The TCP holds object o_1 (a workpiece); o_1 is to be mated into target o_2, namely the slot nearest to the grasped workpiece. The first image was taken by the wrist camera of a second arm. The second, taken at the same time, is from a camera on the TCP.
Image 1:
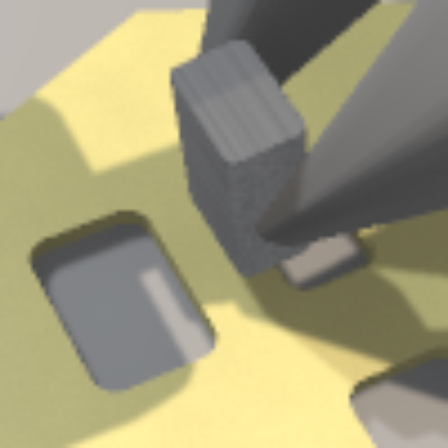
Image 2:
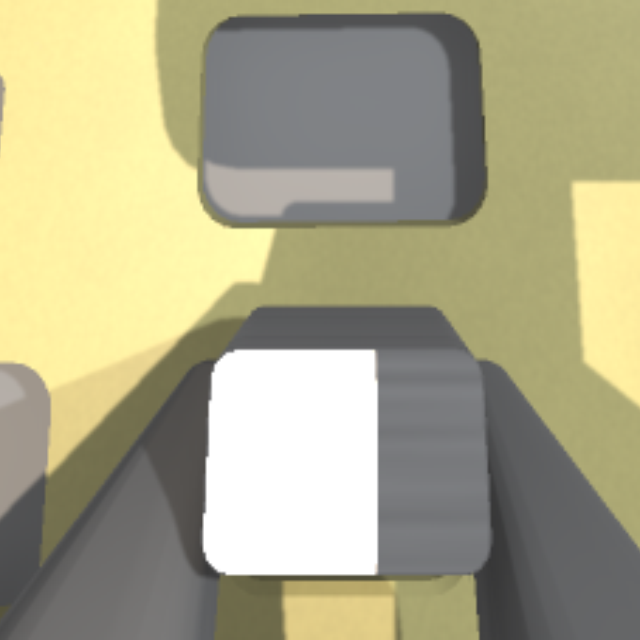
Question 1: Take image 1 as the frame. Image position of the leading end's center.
(249, 218)
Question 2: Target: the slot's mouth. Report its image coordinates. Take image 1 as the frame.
(304, 223)
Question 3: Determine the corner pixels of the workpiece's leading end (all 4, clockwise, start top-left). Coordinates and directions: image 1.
(185, 190), (256, 158), (315, 247), (242, 281)
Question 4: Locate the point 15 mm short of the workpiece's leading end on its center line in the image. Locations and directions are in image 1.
(242, 151)
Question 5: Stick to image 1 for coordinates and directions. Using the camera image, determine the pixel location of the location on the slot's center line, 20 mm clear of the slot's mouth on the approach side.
(318, 131)
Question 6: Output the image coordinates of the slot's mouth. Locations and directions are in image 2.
(345, 487)
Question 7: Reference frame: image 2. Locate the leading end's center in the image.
(346, 385)
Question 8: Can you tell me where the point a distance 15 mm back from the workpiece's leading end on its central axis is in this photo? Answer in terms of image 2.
(346, 422)
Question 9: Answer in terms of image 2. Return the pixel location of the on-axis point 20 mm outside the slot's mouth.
(336, 613)
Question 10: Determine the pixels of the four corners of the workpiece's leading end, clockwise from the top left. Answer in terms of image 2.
(245, 305), (448, 305), (454, 469), (239, 469)
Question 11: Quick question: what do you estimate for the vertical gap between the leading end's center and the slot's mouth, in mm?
6.0
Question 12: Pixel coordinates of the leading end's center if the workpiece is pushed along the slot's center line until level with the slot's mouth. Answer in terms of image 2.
(348, 362)
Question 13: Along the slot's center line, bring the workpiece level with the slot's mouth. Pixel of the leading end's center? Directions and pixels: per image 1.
(247, 244)
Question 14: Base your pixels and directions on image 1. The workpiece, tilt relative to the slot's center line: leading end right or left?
Right
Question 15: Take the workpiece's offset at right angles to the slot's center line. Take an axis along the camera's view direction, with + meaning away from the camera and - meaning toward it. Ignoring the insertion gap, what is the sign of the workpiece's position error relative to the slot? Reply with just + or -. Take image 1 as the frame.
-
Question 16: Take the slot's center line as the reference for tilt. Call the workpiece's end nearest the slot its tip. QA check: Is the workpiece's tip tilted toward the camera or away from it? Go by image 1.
The tip is tilted 2.8° away from the camera.
